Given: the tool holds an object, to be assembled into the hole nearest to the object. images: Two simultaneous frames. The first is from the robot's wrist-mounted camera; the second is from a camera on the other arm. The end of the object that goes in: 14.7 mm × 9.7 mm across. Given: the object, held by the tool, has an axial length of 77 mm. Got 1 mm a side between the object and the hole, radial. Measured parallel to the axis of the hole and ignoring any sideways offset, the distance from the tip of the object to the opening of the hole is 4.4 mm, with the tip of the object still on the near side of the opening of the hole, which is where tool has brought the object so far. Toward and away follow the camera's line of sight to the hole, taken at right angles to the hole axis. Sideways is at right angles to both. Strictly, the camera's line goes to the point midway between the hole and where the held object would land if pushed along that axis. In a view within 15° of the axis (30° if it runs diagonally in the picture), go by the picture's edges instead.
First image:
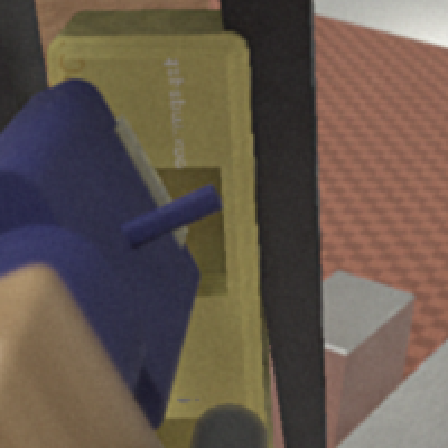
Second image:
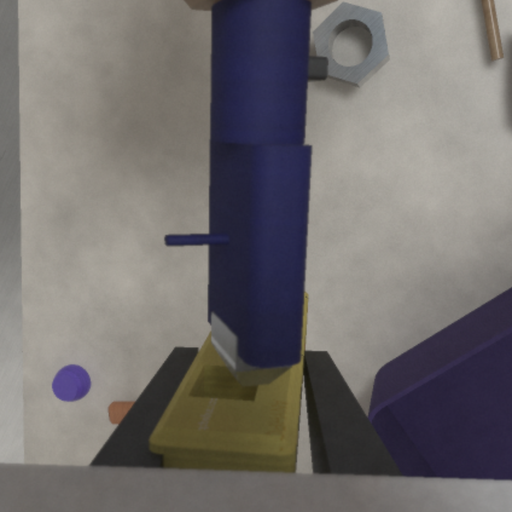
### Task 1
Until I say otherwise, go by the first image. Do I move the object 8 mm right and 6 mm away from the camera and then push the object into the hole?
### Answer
No. Roll the object 24° clockwise, as seen from its tail end. Then make that move, and guide it straight in.
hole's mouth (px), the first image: (176, 233)
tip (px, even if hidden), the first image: (124, 179)
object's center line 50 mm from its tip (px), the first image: (32, 370)
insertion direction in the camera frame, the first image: [-0.01, -0.45, 0.89]
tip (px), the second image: (249, 377)
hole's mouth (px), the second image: (227, 381)
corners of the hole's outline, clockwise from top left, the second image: (204, 364), (262, 368), (254, 401), (188, 396)
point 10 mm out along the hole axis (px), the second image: (228, 330)
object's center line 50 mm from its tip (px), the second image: (258, 69)
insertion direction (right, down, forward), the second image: [-0.02, 0.97, 0.25]
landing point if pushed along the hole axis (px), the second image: (248, 401)
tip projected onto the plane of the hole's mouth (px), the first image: (130, 167)

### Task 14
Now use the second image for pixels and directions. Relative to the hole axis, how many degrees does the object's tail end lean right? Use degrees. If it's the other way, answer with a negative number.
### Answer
0

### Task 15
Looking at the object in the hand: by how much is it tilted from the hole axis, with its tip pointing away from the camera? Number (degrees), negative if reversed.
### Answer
1
